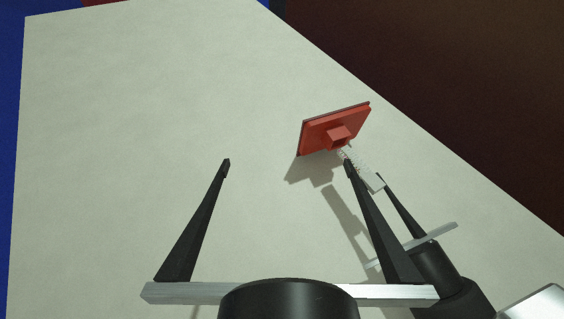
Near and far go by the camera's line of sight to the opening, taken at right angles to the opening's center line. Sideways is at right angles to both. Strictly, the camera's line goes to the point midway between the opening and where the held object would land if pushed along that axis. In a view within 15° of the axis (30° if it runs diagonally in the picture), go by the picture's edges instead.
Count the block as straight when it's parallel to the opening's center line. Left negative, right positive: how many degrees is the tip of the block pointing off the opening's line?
-7°

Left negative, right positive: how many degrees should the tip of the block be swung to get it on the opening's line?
7°

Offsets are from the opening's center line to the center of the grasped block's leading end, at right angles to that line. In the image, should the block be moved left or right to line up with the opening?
Right

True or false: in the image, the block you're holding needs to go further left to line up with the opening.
False

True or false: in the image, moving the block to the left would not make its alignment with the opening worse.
False
